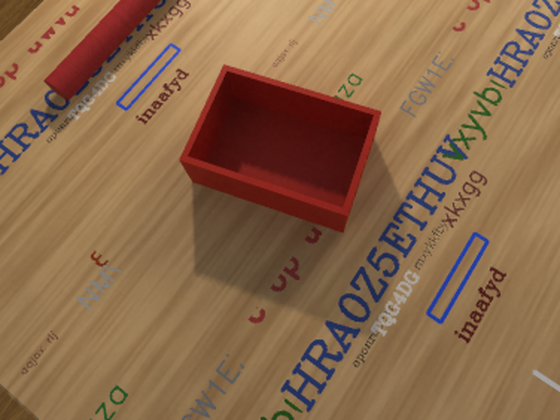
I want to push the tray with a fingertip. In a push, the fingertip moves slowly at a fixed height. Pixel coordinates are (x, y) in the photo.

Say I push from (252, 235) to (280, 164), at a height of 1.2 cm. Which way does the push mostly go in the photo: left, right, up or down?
up

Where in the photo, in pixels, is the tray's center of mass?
(283, 151)

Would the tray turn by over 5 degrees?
No
